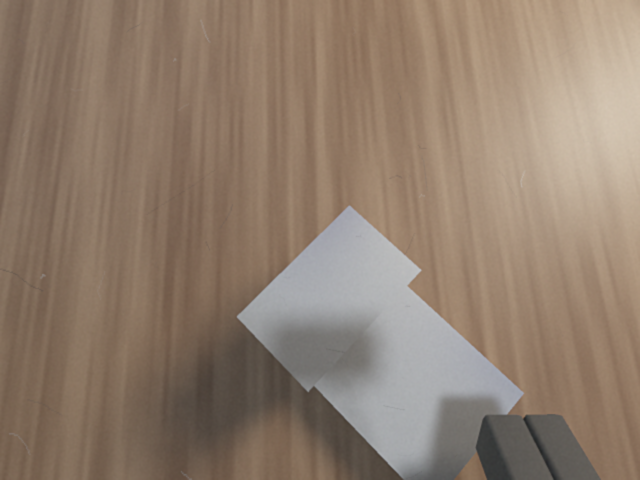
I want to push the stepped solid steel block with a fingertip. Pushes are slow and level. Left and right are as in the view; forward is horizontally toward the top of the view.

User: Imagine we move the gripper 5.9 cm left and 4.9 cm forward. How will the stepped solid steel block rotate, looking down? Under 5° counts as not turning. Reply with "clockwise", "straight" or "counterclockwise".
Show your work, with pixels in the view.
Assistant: The push goes from [516, 430] to [307, 258].
In the view, it goes mostly left.
The center of mass is at [359, 330].
The push's line passes above the center of mass.
Pushing left, above the center of mass, turns it counterclockwise.
Answer: counterclockwise
